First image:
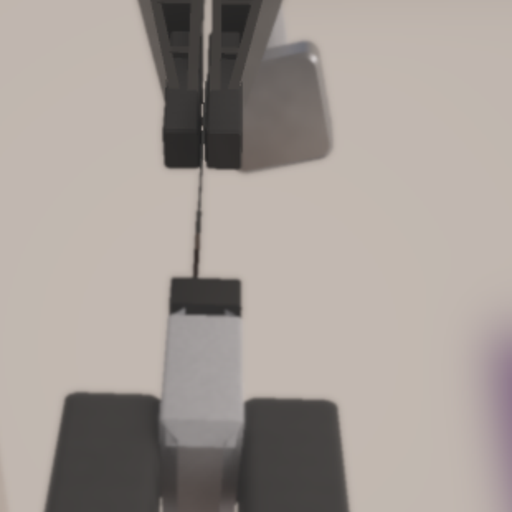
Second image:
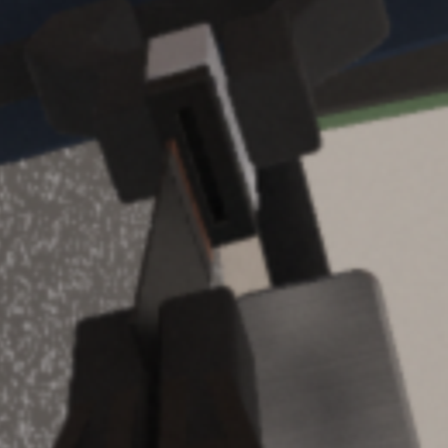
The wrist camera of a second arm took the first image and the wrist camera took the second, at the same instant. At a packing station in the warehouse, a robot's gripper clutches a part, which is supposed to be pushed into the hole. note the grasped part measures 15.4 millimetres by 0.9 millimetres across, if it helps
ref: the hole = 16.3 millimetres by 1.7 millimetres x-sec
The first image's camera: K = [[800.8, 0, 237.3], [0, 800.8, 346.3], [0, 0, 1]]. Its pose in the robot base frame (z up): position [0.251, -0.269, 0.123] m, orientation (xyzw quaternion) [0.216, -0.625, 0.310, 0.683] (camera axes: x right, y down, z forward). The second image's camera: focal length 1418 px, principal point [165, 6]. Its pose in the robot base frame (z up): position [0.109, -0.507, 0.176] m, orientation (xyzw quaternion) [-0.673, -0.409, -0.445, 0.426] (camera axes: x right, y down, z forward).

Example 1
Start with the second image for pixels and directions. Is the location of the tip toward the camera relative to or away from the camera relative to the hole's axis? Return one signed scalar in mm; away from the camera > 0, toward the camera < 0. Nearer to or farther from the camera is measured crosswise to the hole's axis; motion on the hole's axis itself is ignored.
0.5
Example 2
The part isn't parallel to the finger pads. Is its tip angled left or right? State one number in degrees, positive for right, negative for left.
0
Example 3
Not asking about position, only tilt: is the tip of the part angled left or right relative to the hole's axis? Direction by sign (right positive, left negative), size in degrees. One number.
2
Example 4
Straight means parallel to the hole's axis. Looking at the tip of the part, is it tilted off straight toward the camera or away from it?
Away
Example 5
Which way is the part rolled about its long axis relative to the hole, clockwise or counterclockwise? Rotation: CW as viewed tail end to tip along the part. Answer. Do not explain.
Counterclockwise
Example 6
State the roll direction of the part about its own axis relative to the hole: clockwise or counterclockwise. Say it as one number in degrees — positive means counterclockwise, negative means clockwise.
2
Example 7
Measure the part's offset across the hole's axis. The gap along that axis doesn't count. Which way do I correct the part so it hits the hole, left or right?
right
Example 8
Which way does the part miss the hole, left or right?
left
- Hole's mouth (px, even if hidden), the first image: [204, 340]
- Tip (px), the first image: [194, 295]
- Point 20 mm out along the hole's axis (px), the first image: [207, 242]
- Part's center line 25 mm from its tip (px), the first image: [199, 204]
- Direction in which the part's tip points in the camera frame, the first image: [0.01, 0.65, -0.76]
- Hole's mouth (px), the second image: [202, 167]
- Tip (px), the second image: [189, 197]
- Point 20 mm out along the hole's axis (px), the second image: [202, 236]
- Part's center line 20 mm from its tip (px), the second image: [182, 254]
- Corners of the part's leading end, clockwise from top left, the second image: [166, 140], [173, 138], [213, 254], [206, 256]
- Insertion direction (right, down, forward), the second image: [0.02, -0.29, 0.96]
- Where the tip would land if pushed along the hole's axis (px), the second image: [190, 170]
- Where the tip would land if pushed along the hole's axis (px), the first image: [192, 340]
